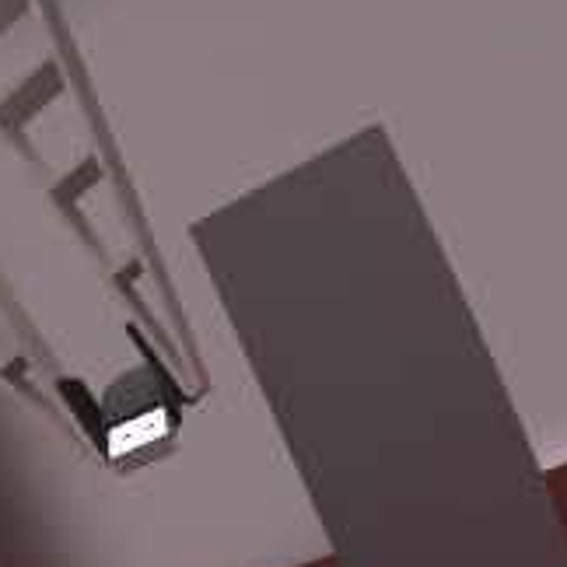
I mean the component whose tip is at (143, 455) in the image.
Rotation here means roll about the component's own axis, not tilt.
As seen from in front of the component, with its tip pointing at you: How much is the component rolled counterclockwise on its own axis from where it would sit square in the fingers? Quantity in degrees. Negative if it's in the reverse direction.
-15
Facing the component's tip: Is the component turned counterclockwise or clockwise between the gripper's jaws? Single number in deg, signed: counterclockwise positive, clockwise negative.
-15
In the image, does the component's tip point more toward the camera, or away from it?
Toward
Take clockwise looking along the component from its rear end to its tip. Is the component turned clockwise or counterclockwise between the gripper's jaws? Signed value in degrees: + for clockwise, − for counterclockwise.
-15
